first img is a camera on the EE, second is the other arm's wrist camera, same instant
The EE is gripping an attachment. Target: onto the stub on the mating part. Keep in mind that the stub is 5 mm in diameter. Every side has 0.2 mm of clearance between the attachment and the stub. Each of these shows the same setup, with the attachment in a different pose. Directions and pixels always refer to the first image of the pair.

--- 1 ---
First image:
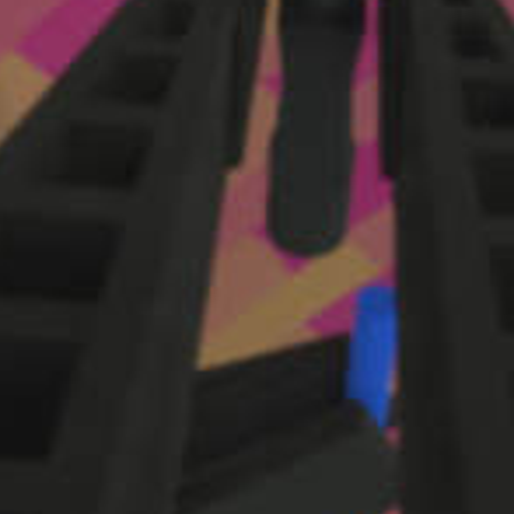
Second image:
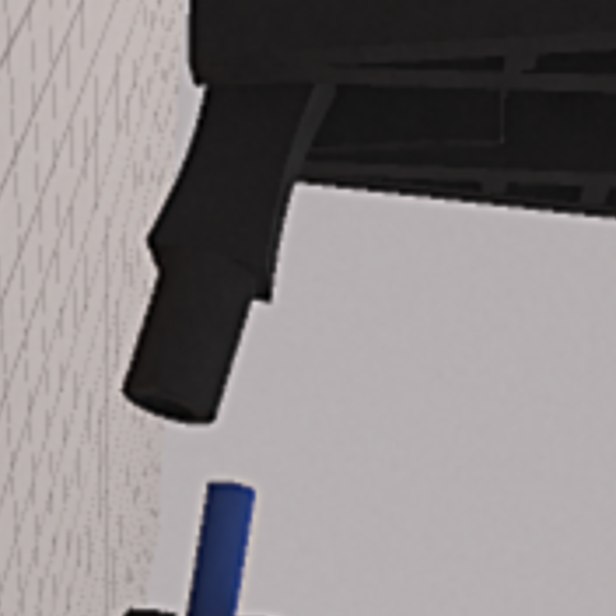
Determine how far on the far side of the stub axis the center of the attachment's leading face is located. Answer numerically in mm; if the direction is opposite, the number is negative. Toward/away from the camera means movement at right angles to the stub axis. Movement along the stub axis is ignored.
6

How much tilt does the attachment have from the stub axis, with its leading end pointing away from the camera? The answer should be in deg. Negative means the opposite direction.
8

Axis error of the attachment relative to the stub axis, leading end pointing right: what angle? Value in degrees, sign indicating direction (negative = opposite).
0

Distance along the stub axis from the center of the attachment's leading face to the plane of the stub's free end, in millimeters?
5 mm

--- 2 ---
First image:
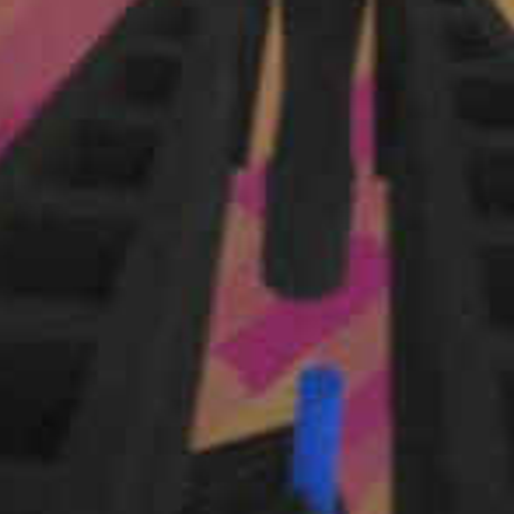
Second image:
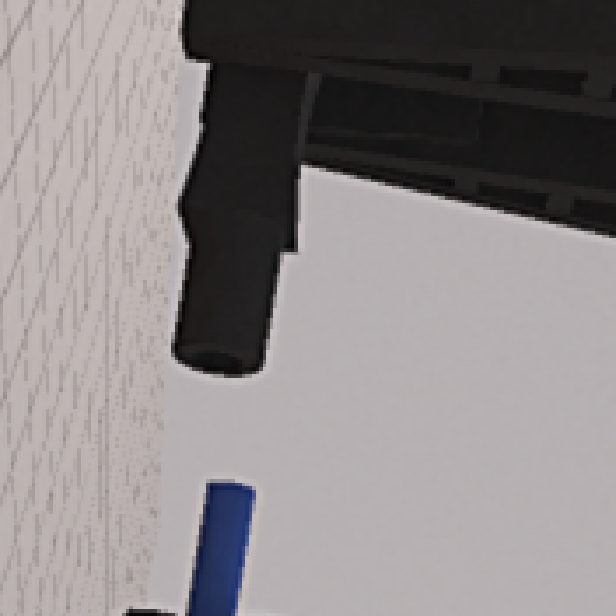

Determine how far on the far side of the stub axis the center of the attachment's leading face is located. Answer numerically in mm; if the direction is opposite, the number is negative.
3

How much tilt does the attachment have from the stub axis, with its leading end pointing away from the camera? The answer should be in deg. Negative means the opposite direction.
0

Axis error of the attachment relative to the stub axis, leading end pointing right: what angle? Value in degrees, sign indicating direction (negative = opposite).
0

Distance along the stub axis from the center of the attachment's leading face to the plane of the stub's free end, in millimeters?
12 mm
